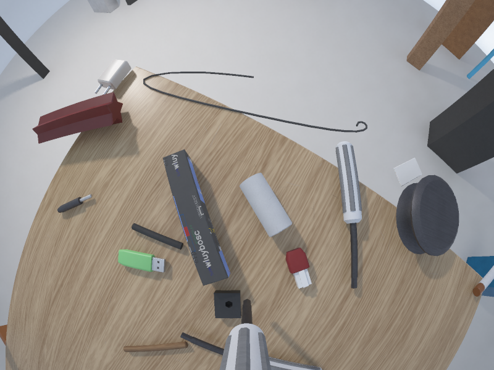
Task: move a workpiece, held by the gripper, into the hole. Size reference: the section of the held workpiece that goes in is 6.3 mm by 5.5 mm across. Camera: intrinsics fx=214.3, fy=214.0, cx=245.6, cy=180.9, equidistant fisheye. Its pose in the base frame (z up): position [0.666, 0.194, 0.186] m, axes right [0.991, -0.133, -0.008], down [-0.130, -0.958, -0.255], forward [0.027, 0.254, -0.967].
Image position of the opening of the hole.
(228, 304)

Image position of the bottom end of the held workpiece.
(247, 302)

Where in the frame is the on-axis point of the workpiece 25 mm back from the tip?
(246, 313)

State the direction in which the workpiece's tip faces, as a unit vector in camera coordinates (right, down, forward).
[0.01, 0.26, 0.97]

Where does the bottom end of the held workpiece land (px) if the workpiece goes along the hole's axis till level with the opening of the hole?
(247, 297)

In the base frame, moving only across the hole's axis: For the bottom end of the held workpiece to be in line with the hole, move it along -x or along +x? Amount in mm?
15.7 mm -x

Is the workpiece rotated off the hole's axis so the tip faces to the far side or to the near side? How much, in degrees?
0°

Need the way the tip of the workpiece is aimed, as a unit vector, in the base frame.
[0.00, 0.00, -1.00]

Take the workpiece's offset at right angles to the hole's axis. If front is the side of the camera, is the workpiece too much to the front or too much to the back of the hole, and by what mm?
Too much to the front, 8.6 mm.

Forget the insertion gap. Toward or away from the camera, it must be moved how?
Away from the camera

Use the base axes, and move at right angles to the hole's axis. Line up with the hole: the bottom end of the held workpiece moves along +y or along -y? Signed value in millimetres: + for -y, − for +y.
4.5

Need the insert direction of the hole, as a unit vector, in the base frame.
[0.00, 0.00, -1.00]

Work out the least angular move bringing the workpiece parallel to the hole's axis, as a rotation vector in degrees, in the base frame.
[0, 0, 0]

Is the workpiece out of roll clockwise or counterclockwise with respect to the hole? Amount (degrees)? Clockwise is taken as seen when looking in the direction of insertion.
Unclear from this view: somewhere between 29° clockwise and 5° counterclockwise. I'd look again from closer, or from another side.
